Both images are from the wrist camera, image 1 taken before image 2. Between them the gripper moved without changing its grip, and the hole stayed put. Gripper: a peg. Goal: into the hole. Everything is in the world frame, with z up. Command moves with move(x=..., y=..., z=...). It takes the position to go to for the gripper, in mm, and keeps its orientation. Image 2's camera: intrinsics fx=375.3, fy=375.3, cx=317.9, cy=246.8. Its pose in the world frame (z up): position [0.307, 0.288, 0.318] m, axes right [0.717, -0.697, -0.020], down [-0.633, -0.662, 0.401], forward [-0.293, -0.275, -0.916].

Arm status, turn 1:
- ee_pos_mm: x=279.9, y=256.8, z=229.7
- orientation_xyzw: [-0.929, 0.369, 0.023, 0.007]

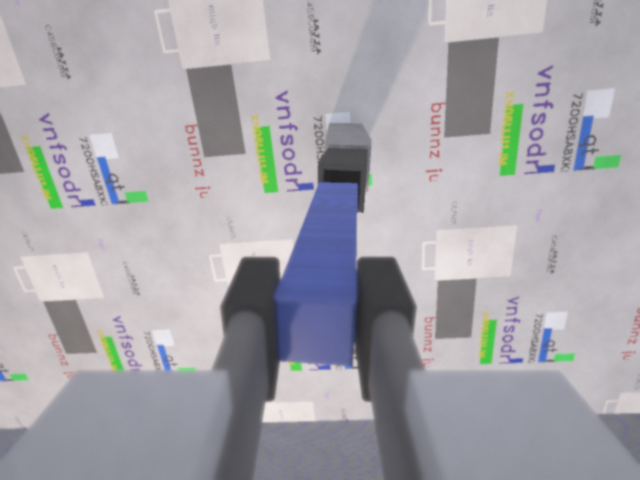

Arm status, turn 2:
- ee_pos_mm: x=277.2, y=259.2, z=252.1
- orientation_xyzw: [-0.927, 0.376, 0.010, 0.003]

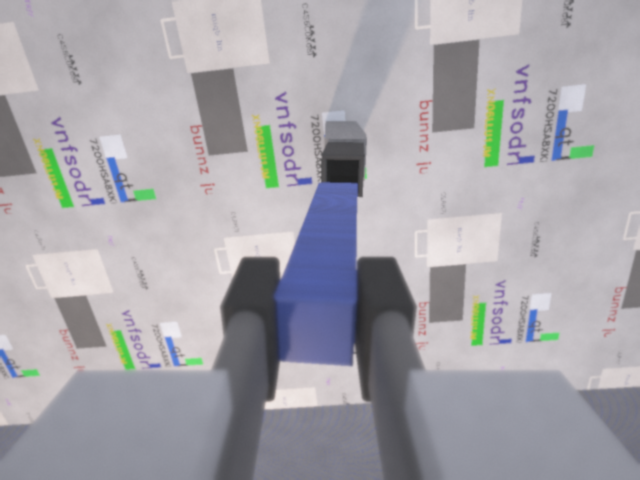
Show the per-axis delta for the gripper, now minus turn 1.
x=-2.7, y=2.4, z=22.4
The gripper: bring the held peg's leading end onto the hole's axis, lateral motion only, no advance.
move(x=277.3, y=259.2, z=252.1)
